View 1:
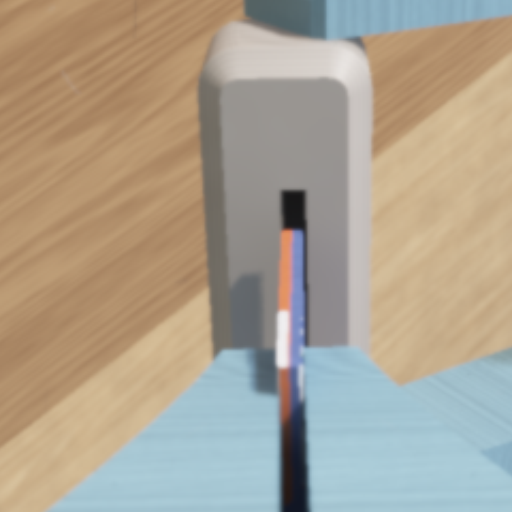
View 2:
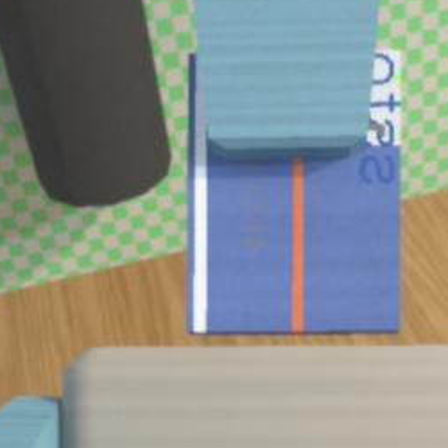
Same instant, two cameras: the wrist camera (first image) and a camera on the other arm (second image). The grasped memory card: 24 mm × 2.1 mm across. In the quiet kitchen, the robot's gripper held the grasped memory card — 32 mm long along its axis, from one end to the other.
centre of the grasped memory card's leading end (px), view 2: (293, 333)
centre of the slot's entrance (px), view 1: (295, 298)
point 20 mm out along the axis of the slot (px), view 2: (321, 178)
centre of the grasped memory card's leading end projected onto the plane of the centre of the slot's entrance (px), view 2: (293, 354)
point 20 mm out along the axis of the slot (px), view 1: (293, 381)
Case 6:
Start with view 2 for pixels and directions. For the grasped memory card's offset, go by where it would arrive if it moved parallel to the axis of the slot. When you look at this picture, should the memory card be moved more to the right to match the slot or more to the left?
right
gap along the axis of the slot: 2.4 mm
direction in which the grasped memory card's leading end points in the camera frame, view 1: [0.00, -0.50, 0.87]
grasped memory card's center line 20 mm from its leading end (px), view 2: (293, 158)
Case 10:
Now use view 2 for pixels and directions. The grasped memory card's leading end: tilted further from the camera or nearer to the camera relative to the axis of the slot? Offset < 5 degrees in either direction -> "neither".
neither
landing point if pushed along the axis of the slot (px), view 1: (294, 325)
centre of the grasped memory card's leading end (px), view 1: (294, 334)
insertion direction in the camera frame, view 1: [0.01, -0.50, 0.87]
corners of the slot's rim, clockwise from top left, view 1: (280, 190), (306, 189), (309, 398), (285, 398)
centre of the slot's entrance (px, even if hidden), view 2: (321, 354)
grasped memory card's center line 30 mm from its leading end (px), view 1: (292, 476)
